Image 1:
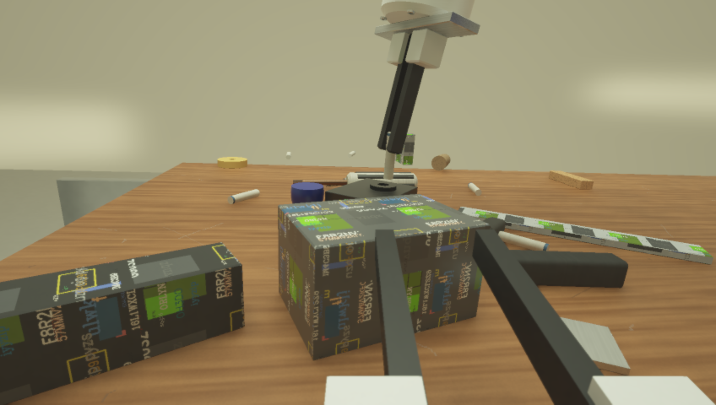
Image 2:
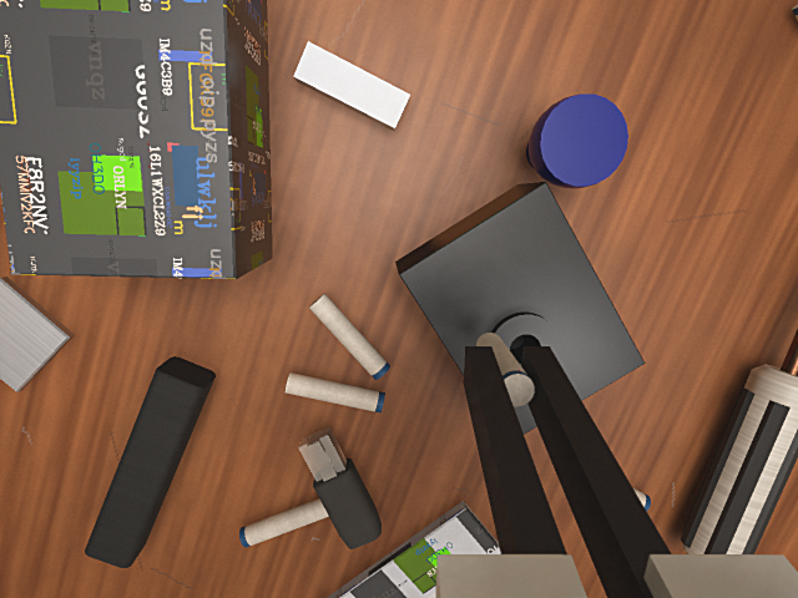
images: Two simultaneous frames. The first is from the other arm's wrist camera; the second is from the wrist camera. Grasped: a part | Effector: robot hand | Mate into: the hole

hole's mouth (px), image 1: [383, 184]
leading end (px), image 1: [388, 178]
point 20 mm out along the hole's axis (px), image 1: [385, 159]
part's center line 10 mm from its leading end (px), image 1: [389, 165]
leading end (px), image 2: [489, 345]
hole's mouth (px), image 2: [525, 349]
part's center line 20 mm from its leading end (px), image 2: [503, 368]
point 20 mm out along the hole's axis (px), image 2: [547, 371]
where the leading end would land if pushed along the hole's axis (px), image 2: [483, 337]
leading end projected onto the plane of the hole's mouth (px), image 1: [387, 188]
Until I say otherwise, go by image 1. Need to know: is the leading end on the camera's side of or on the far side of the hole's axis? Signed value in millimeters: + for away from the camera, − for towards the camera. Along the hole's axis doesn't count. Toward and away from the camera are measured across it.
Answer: -12.8
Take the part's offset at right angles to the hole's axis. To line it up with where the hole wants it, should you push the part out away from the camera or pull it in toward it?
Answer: Push out
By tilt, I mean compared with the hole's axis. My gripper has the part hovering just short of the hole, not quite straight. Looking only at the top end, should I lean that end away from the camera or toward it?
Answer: Away from the camera.
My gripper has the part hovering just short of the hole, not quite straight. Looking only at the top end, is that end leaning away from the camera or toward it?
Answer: Toward the camera.
